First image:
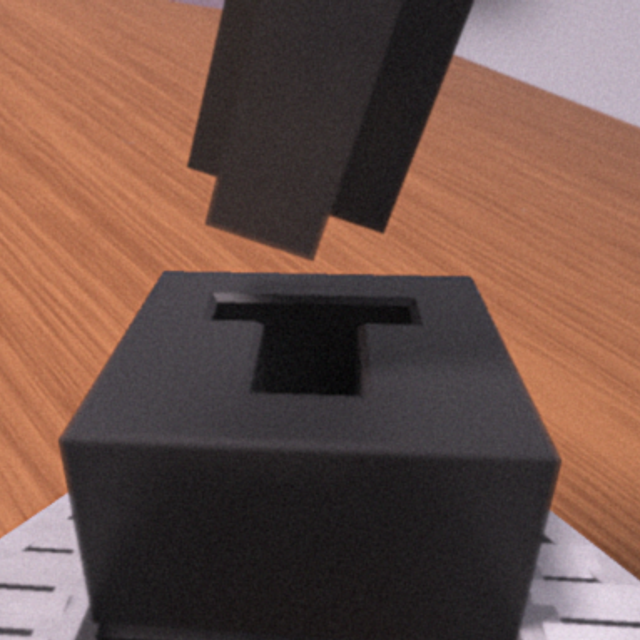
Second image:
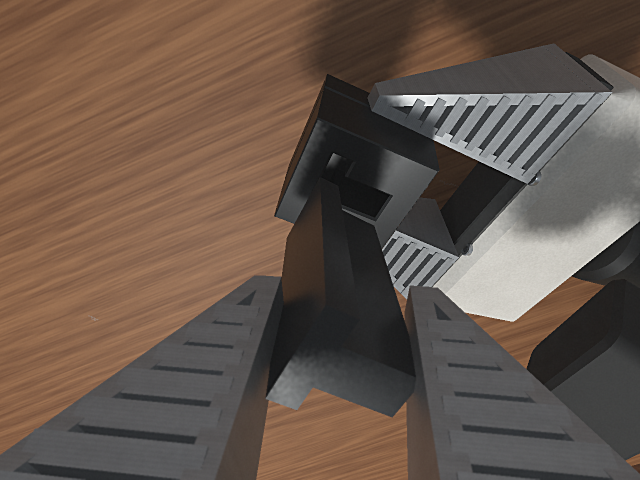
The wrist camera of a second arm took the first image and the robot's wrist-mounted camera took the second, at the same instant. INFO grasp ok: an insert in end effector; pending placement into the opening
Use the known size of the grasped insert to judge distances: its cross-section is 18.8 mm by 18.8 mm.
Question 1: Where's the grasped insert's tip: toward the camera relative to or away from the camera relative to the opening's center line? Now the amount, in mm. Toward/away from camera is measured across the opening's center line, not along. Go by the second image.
Away, 1.9 mm
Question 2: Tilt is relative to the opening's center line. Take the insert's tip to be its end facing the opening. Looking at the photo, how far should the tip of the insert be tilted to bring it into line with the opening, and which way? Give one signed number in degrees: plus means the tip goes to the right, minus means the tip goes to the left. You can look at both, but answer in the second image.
6°
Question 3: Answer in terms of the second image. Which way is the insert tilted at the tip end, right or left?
Left
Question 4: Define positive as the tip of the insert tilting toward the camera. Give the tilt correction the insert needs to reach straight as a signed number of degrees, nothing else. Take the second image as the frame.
16
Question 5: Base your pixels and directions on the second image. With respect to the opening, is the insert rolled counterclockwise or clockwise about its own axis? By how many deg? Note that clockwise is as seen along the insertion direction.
Clockwise, 5 deg
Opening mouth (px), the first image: (309, 338)
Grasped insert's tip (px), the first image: (278, 212)
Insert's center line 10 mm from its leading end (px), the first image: (315, 88)
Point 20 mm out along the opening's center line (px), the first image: (315, 93)
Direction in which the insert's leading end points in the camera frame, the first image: [-0.27, 0.82, 0.51]
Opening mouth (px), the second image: (351, 195)
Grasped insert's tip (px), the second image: (335, 223)
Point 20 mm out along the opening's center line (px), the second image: (347, 244)
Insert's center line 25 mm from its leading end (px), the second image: (340, 272)
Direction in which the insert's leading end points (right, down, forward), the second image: [-0.01, -0.44, 0.90]
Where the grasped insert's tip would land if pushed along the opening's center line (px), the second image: (337, 199)
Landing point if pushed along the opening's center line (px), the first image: (278, 325)
